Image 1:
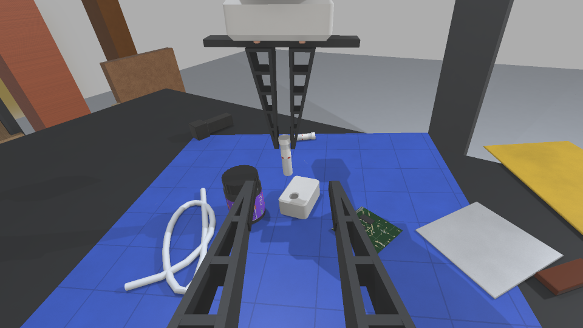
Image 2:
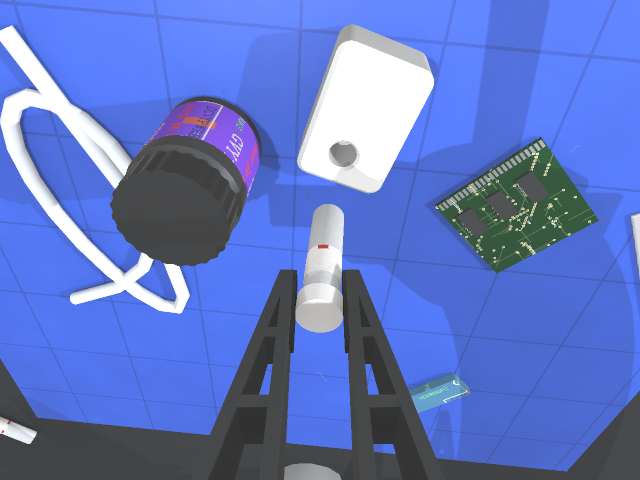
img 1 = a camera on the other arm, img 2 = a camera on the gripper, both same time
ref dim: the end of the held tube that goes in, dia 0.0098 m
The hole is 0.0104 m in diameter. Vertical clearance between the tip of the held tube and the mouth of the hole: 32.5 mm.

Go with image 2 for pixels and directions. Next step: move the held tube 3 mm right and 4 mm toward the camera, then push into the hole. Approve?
Yes. It's already straight, so go ahead.
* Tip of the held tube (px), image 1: (288, 173)
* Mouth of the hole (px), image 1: (293, 195)
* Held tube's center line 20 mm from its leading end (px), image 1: (286, 157)
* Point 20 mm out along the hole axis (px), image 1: (292, 181)
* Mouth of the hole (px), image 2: (342, 156)
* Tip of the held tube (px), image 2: (328, 215)
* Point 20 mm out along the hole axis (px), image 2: (340, 185)
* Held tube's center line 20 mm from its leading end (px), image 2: (324, 256)
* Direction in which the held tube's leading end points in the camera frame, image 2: [0.07, -0.63, 0.78]
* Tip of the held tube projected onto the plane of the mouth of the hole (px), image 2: (333, 164)
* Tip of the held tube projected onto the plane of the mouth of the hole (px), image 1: (290, 197)
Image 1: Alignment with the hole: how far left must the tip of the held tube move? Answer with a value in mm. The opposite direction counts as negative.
-4
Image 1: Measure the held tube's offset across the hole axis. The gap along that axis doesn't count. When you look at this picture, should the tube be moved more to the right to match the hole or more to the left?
right
